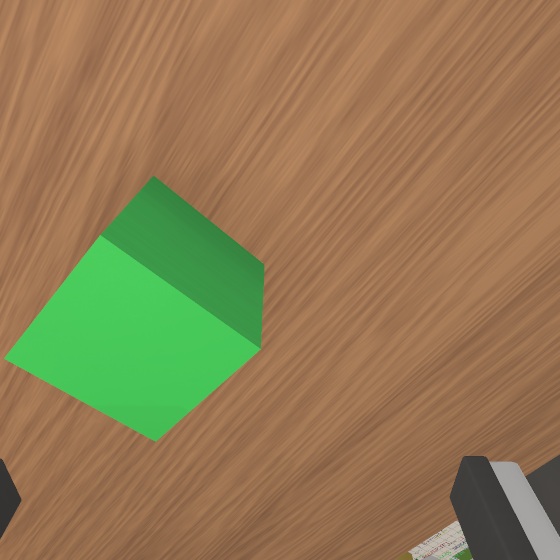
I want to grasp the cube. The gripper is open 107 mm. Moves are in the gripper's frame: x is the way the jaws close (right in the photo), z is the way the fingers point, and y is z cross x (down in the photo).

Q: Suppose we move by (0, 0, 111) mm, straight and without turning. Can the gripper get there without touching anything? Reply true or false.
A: false

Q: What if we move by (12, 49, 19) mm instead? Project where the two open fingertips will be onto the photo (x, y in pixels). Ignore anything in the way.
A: (124, 519) and (439, 517)

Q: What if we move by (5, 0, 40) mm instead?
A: (96, 367) and (425, 367)
